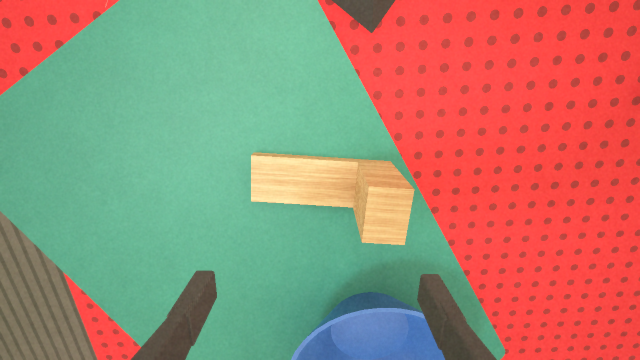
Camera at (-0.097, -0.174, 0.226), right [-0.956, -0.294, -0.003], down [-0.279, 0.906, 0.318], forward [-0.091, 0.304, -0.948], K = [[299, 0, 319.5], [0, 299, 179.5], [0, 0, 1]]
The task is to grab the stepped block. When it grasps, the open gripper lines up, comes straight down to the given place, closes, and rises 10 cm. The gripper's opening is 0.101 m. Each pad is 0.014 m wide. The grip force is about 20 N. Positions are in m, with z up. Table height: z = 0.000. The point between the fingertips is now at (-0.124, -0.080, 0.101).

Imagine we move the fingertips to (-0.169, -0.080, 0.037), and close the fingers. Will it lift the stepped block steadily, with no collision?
No

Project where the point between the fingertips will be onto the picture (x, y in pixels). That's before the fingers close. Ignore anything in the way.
(378, 242)

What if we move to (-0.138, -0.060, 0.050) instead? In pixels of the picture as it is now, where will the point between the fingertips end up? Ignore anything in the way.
(328, 264)

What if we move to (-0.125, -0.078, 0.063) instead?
(317, 248)

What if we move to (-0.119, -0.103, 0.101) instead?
(320, 243)

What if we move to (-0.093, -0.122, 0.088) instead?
(280, 182)
